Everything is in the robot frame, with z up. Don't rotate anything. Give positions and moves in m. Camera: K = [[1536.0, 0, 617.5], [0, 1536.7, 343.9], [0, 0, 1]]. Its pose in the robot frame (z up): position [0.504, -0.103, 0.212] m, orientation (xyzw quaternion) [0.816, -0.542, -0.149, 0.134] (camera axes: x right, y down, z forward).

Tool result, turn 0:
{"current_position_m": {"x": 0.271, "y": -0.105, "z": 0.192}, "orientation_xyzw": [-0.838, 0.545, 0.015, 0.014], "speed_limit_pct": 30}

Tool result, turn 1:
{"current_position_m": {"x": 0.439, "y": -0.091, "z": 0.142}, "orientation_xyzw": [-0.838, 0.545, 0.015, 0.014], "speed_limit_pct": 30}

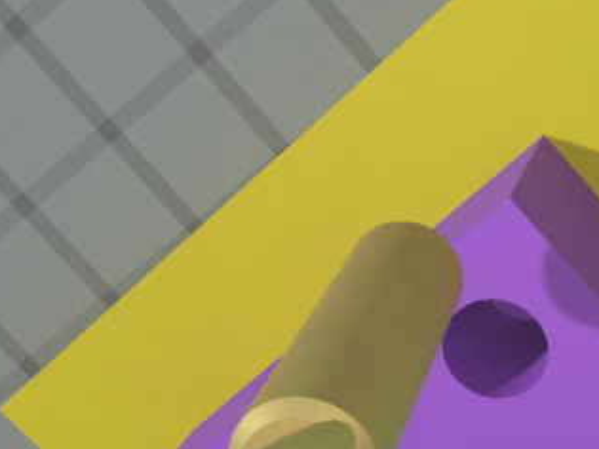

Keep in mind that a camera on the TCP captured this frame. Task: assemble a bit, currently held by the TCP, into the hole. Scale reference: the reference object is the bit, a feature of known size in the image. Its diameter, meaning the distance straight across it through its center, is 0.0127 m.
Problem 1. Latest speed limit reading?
30%
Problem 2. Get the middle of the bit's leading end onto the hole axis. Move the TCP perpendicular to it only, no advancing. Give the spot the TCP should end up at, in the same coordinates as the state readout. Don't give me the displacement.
{"x": 0.427, "y": -0.103, "z": 0.142}
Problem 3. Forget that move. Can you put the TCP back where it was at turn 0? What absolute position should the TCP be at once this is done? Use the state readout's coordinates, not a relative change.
{"x": 0.271, "y": -0.105, "z": 0.192}
